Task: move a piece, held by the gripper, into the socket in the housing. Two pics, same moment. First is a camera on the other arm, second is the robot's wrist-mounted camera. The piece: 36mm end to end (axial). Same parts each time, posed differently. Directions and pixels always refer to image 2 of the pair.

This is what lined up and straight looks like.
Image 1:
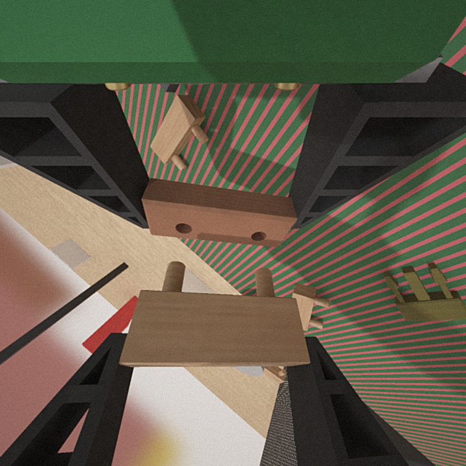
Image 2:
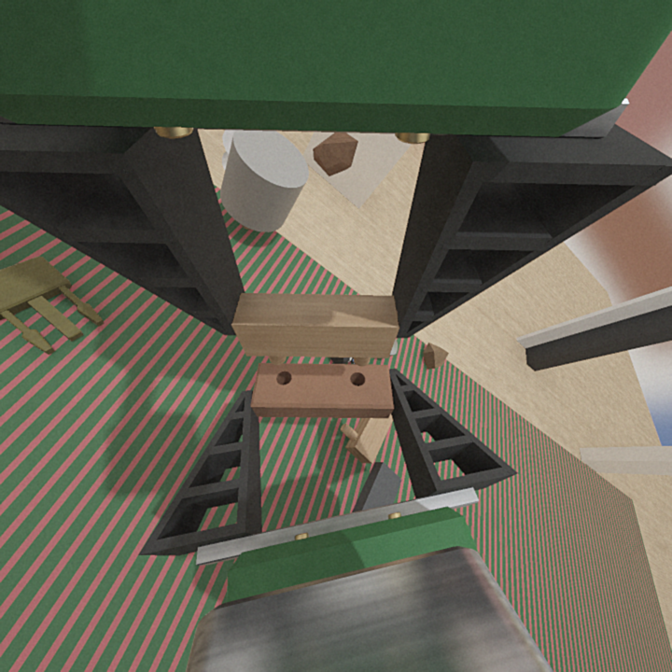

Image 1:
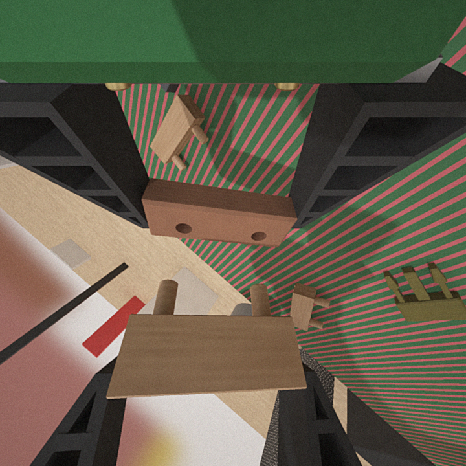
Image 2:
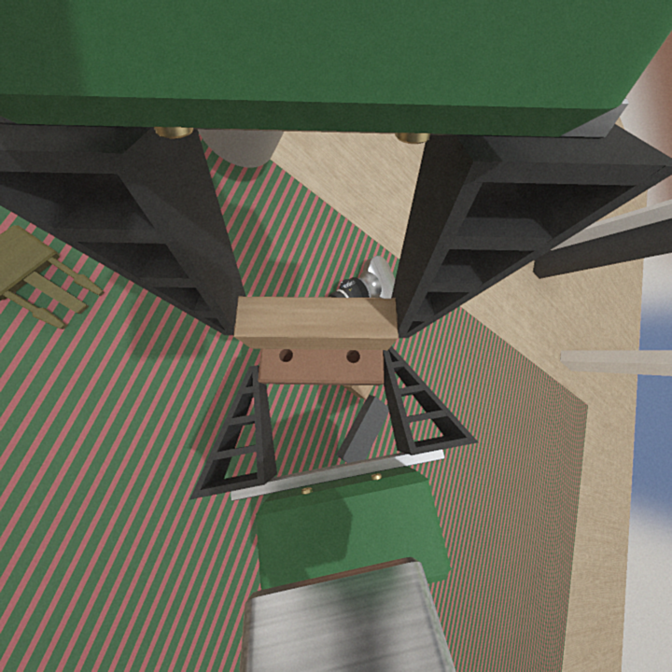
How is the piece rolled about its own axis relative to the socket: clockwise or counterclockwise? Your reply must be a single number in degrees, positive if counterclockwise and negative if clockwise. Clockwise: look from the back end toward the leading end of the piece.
0
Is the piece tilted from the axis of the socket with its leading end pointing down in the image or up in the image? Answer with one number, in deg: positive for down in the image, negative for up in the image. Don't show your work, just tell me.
0
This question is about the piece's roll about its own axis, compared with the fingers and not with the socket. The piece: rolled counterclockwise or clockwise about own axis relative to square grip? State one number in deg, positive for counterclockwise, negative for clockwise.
0
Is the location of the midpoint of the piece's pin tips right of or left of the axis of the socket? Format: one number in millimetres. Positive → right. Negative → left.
2.1
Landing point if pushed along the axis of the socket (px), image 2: (323, 351)

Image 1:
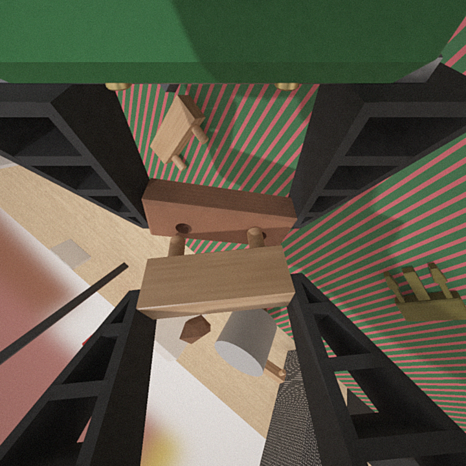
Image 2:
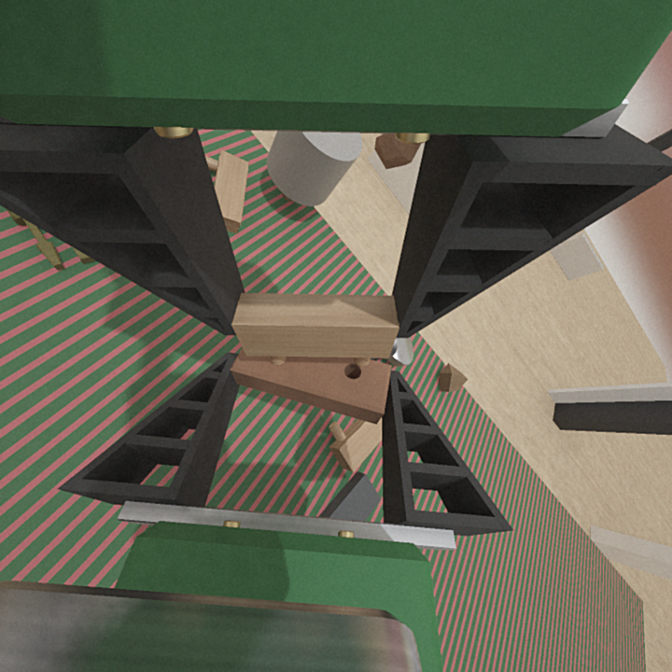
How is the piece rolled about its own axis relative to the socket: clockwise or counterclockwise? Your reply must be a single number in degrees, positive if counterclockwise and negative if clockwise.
14
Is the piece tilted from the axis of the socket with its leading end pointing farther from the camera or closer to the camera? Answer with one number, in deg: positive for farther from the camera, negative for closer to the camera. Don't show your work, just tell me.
0
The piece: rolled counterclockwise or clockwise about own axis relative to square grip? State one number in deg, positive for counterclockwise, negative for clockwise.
0
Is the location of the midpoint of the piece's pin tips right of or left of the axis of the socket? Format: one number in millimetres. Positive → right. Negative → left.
3.2
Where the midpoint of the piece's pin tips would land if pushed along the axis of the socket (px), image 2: (319, 361)

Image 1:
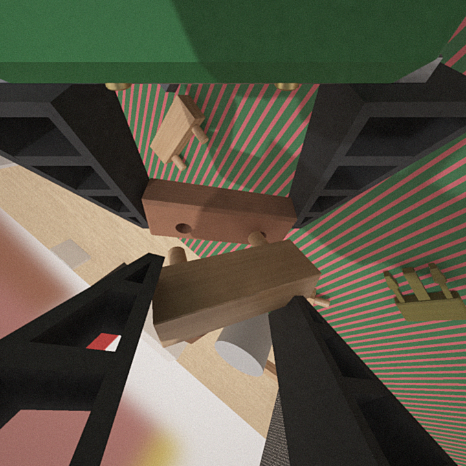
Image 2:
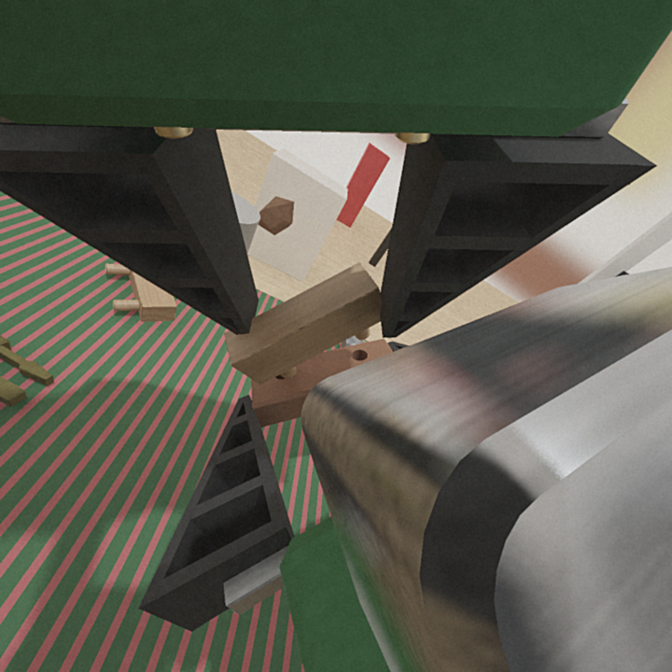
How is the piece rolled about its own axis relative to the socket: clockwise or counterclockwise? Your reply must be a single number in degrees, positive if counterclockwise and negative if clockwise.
5
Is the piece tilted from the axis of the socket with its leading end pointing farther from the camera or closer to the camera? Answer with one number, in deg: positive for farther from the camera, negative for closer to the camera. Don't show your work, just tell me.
19
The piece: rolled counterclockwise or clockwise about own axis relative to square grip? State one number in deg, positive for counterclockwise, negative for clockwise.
24
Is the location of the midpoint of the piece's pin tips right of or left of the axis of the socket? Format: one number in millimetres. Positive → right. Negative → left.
2.4
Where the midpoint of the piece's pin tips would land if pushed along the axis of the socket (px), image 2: (327, 364)

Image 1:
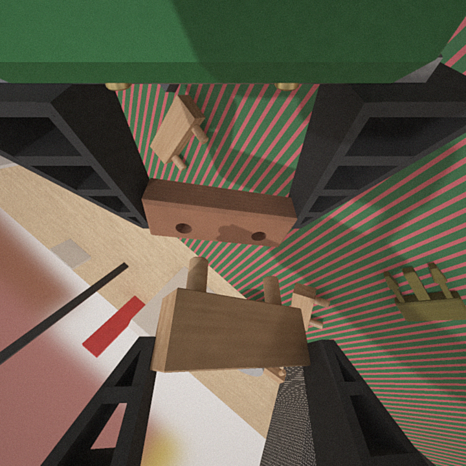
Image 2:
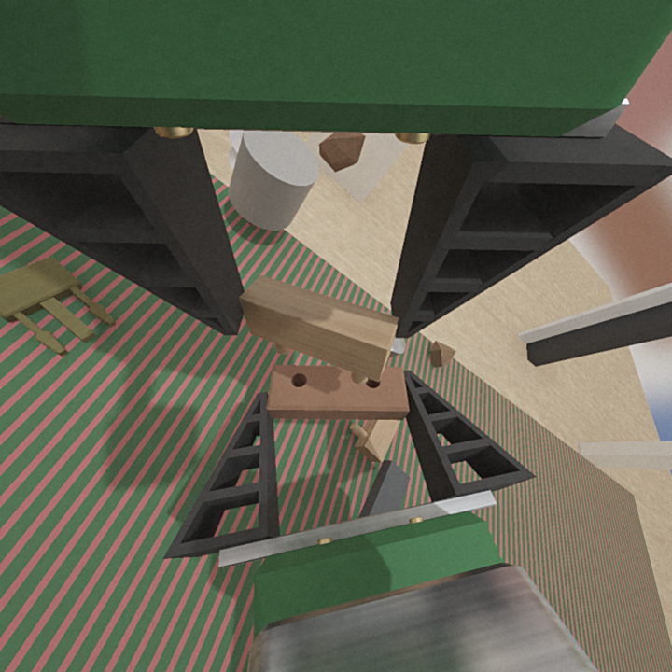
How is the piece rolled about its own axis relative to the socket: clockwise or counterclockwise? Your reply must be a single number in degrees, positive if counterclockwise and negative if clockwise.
-23
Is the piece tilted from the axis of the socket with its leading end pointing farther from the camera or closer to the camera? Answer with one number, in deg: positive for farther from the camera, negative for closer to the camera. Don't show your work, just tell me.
-5
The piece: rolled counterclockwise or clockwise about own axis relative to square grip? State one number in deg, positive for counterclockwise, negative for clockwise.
-23
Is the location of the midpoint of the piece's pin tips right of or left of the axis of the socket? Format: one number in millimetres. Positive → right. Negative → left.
-7.8
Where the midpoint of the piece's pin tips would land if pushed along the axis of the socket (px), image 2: (321, 381)
